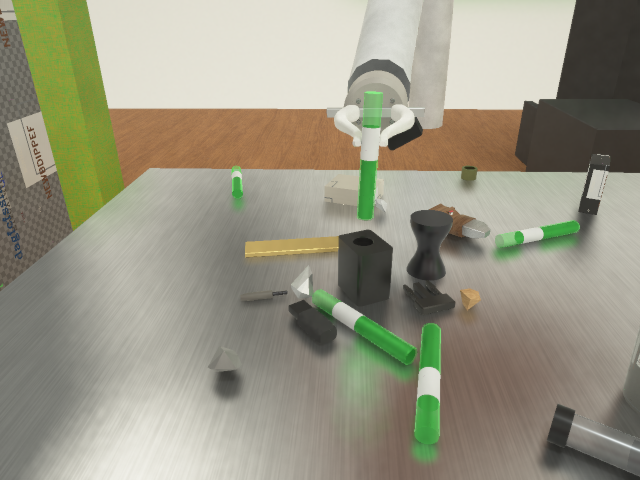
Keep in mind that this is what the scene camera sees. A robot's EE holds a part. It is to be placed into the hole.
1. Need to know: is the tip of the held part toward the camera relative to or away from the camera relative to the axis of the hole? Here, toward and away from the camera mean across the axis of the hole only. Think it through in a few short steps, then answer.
Tip at [364, 218], hole at [363, 240]
Gap along the axis ≈ 20.0 mm
Pushed straight in, it lands at [364, 238]
Its miss has a component of 2.7 px away from the camera
Scale that way ≈ 0.49 px/mm
Offset = 2.7 / 0.49 = 5.5 mm
=> Away
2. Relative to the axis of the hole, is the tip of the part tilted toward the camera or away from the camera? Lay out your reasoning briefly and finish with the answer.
If it were straight, the part would be seen about 66° from end-on
It's seen about 69° from end-on
Its rear end leans 69 - 66 = 3° away from the camera, so its tip points toward the camera
=> Toward
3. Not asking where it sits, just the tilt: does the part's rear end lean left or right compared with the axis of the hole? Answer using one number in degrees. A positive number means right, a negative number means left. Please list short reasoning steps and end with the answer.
Tip at [364, 218]
50 mm back along its center line: [368, 162]
If it were straight, that would be at [366, 163]
The difference has a component of 1.9 px right
At about 1.19 px/mm, that's 1.9 / 1.19 = 1.6 mm
Its rear end leans asin(1.6 / 50) = 2° that way, so its tip points left
=> 2
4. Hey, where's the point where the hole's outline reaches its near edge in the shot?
[362, 245]
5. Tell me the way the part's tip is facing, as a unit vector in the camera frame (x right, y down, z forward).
[-0.03, 0.92, 0.40]
